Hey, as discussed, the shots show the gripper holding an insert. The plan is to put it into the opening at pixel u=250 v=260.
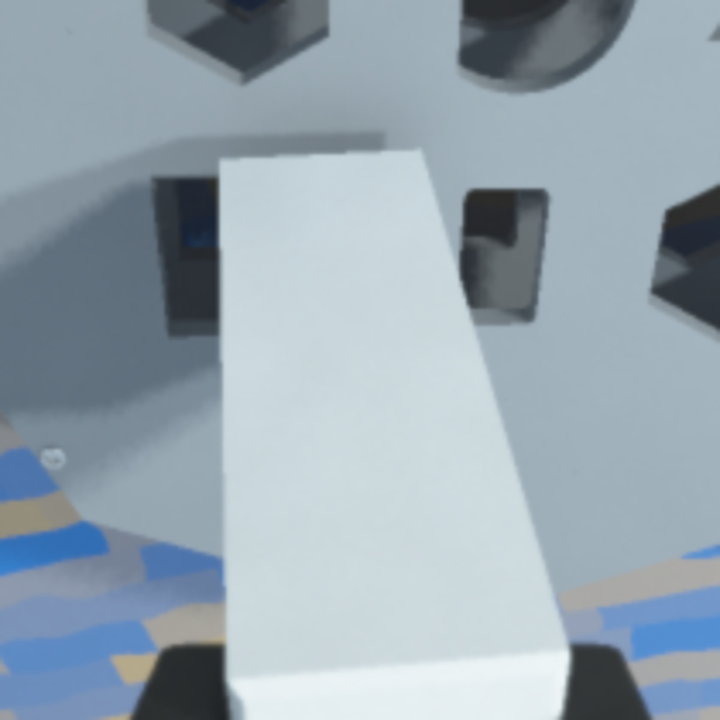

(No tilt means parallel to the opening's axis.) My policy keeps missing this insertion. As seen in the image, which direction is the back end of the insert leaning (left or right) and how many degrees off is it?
Right, 4 degrees
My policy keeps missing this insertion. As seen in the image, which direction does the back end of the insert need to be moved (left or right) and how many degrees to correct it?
Left, 4 degrees
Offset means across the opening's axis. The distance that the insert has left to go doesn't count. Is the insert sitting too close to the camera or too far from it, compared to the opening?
Too close
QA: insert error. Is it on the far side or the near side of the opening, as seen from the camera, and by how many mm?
Near side, 9.0 mm
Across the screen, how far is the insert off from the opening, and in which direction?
10.7 mm to the right
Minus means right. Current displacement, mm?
-10.7 mm
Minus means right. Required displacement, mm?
10.7 mm
